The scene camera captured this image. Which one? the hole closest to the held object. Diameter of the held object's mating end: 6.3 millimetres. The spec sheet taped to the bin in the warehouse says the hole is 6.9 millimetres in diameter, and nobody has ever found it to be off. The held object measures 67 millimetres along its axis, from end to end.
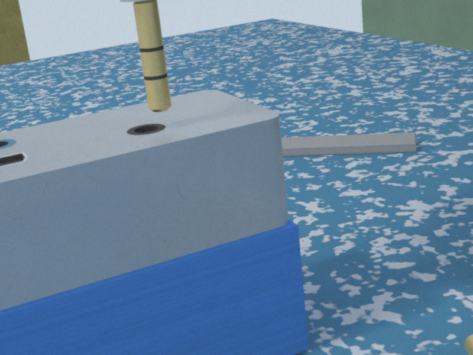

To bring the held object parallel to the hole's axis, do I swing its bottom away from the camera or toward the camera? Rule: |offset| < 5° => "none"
none
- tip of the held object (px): (160, 110)
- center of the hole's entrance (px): (146, 129)
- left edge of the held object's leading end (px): (152, 111)
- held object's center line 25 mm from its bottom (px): (147, 17)
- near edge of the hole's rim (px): (146, 132)
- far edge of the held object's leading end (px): (160, 108)
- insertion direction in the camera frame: [0.11, 0.94, 0.33]
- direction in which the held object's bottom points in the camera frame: [0.11, 0.94, 0.33]
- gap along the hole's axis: 5 mm
